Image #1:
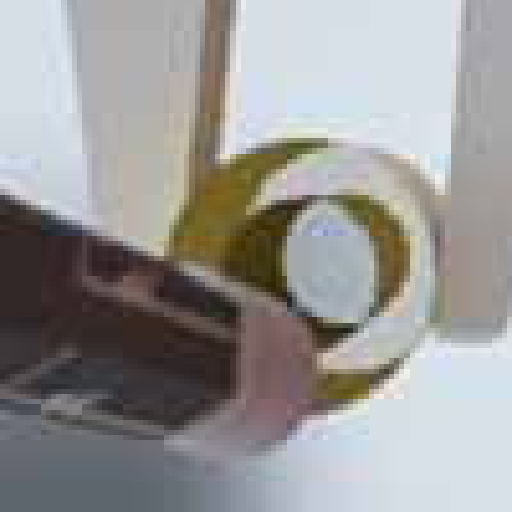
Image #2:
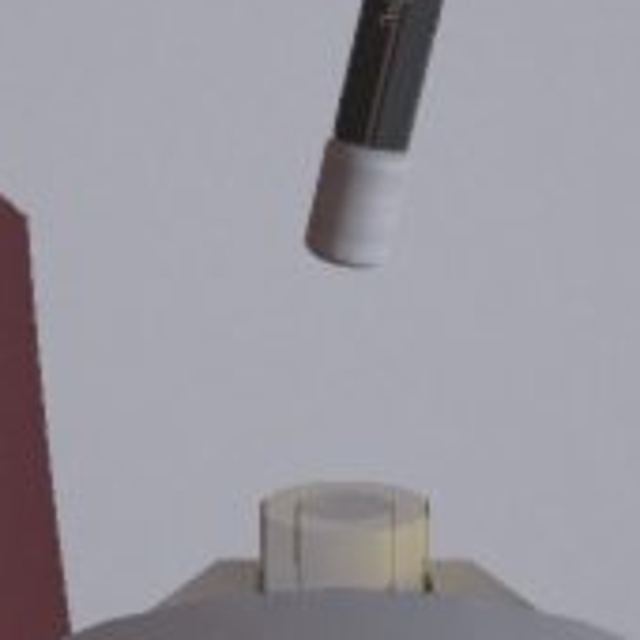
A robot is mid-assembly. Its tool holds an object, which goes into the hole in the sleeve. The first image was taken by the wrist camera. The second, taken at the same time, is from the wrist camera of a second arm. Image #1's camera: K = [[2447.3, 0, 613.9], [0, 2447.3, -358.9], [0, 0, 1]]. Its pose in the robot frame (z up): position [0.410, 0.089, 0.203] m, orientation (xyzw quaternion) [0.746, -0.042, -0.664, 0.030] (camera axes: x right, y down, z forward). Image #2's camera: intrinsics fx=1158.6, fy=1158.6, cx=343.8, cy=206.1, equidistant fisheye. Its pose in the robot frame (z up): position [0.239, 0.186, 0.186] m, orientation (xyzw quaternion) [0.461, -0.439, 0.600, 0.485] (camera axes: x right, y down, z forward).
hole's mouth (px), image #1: [298, 276]
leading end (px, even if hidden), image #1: [247, 378]
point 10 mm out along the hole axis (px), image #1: [283, 281]
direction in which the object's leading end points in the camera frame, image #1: [0.18, 0.38, 0.91]
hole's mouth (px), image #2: [344, 505]
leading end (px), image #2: [342, 257]
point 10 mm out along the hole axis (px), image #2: [345, 427]
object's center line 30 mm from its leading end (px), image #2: [398, 18]
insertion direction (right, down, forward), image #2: [0.00, 1.00, 0.06]
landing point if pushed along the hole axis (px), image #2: [341, 492]
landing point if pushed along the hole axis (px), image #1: [297, 346]
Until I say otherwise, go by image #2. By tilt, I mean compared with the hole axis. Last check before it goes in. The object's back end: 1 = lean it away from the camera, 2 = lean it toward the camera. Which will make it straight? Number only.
1
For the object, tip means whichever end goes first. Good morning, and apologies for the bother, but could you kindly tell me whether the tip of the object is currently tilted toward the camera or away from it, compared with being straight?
Away
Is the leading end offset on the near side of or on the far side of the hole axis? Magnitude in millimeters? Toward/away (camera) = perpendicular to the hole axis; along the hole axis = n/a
far side, 5 mm
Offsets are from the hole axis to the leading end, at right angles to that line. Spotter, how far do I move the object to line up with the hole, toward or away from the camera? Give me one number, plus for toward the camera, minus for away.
+5 mm
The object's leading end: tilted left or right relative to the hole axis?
left
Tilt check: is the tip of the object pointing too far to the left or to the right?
left
